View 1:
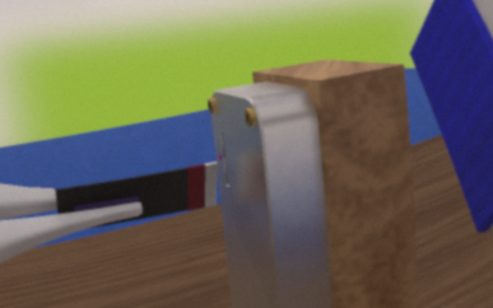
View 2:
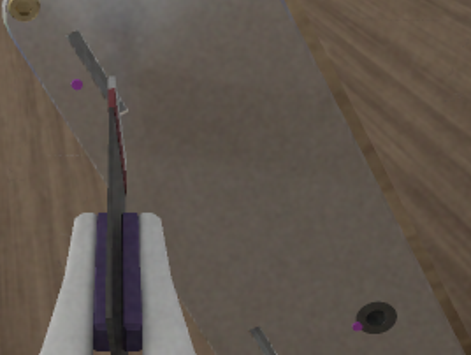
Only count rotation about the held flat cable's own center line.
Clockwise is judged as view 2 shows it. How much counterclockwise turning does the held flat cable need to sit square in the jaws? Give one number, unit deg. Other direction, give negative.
-7

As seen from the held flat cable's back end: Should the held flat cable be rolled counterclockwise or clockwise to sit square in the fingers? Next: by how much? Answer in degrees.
7° clockwise

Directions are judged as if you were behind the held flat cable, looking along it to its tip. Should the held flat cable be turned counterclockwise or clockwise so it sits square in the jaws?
clockwise
